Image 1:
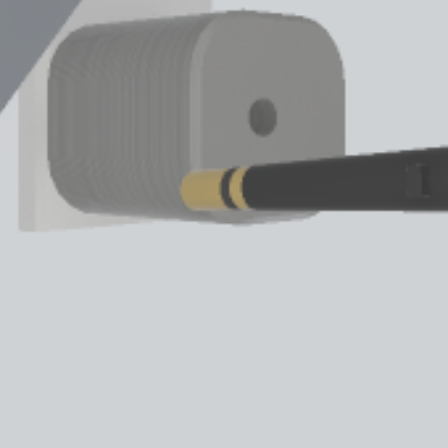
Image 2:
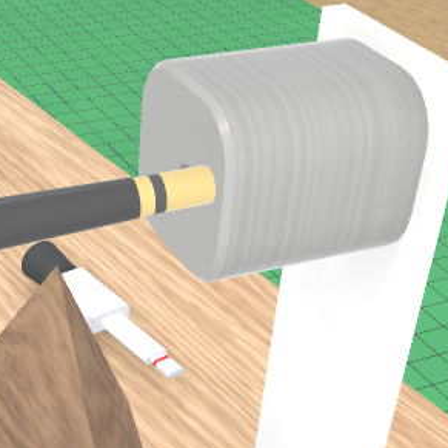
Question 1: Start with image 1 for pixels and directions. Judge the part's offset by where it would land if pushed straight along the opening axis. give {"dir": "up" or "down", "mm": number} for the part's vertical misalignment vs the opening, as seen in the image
{"dir": "down", "mm": 9}
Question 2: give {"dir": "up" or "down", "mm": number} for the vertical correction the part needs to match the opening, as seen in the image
{"dir": "up", "mm": 9}
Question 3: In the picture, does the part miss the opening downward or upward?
It misses downward in the picture.
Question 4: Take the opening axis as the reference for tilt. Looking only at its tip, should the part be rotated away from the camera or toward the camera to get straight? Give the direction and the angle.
Away from the camera, 3.9°
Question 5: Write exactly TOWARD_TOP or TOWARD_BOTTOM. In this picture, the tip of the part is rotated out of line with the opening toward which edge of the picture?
TOWARD_BOTTOM
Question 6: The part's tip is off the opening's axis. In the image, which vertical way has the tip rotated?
Down
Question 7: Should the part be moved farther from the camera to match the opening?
Yes
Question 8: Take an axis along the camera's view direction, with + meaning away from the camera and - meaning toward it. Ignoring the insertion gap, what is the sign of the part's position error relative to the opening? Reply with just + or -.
-
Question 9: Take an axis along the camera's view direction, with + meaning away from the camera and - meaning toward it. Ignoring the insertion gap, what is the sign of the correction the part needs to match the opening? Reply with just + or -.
+
